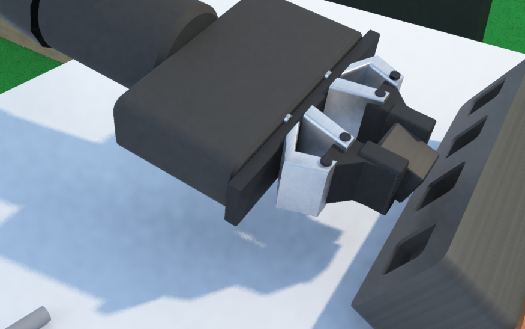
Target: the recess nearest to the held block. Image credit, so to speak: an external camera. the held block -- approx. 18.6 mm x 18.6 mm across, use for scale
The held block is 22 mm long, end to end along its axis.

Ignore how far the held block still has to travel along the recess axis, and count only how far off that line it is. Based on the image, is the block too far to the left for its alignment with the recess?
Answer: Yes
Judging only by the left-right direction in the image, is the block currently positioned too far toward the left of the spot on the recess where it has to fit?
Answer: Yes
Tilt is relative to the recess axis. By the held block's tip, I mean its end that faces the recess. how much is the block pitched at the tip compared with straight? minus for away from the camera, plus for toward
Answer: +6°
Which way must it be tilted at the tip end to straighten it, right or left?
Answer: left
